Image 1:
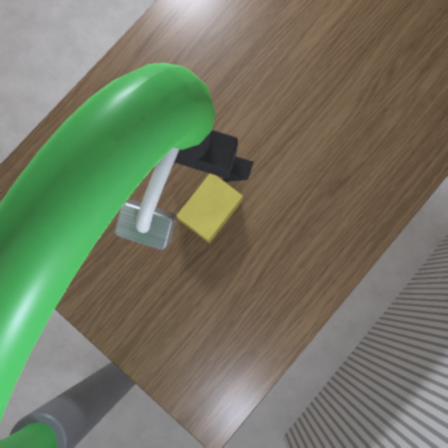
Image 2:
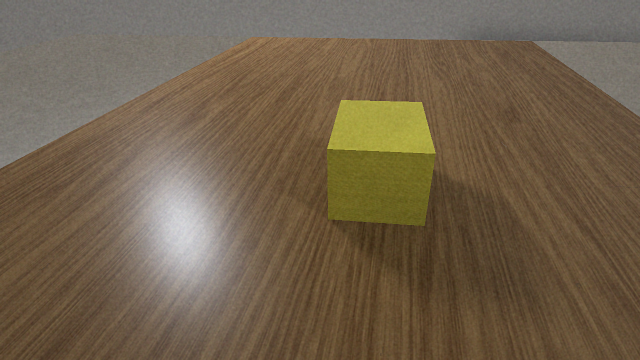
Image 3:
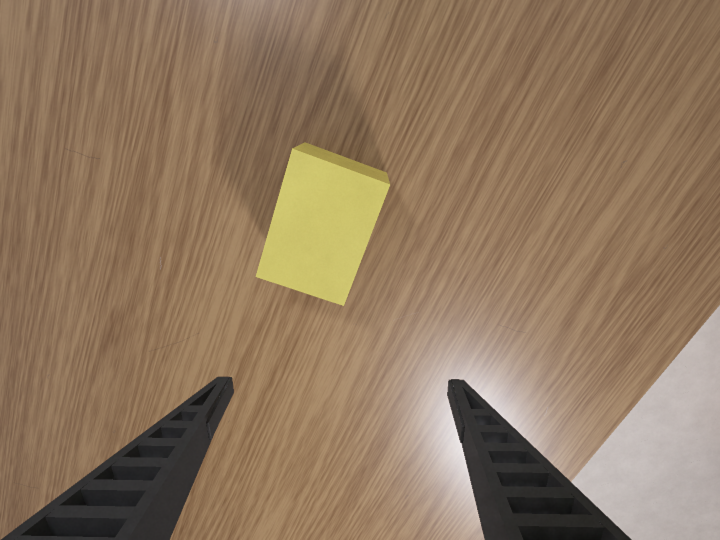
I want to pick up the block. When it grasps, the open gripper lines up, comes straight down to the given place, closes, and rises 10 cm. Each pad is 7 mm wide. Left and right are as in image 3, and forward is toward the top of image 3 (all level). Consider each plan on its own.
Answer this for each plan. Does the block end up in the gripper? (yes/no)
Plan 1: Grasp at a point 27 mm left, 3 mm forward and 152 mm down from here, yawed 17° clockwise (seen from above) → yes
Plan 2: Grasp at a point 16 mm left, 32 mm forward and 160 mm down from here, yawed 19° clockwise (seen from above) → yes
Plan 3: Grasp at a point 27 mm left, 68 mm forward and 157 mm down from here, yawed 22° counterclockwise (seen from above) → no
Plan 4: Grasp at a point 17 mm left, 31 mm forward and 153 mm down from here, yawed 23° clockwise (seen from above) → yes
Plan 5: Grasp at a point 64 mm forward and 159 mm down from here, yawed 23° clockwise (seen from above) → no
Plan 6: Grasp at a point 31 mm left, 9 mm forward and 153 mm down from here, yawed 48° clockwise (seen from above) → no
